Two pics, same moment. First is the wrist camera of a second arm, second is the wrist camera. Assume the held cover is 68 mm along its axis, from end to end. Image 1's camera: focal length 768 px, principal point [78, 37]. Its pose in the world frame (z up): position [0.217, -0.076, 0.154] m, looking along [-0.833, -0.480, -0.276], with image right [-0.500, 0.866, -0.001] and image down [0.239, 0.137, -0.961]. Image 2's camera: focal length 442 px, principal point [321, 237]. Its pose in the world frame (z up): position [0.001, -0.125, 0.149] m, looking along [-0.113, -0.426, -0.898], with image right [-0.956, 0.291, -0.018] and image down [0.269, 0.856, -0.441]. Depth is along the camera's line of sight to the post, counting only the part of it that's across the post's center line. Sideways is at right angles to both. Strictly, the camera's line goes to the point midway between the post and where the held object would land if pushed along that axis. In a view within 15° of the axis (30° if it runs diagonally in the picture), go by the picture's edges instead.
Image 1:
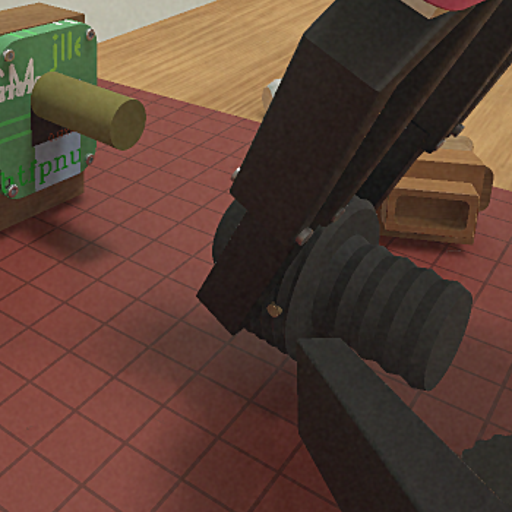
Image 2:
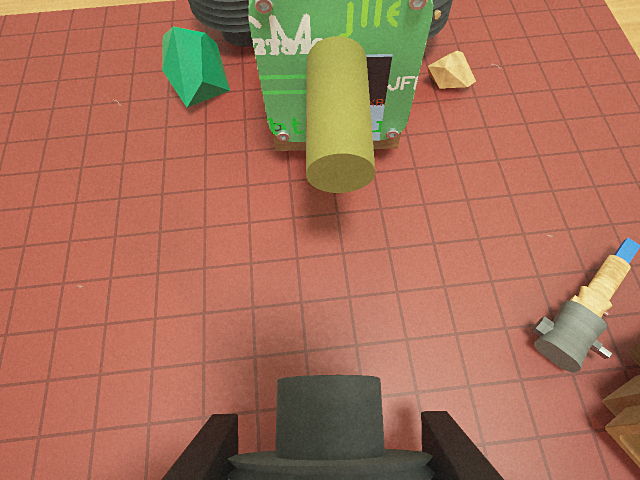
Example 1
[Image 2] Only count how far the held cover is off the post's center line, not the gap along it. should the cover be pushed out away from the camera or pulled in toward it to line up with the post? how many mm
pulled in toward the camera, 20 mm

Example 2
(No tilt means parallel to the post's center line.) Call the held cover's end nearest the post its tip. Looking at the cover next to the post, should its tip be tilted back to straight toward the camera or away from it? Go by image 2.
Its tip should be tilted back away from the camera.

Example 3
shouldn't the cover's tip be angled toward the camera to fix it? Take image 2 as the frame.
no

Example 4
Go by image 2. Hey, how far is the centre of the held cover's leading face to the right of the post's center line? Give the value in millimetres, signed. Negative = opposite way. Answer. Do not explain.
-5

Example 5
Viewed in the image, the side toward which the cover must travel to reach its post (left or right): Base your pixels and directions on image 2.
Right
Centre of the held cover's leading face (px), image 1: [237, 229]
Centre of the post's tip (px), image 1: [128, 124]
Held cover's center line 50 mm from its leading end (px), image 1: [383, 306]
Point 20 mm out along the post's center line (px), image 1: [169, 140]
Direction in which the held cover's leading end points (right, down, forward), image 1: [-0.69, -0.27, 0.67]
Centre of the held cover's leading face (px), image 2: [328, 379]
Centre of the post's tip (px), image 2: [340, 174]
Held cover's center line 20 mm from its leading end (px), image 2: [330, 460]
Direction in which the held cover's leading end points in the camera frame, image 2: [-0.01, -0.93, 0.37]
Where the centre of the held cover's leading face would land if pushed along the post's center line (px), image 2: [325, 209]
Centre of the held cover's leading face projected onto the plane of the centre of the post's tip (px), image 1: [119, 177]
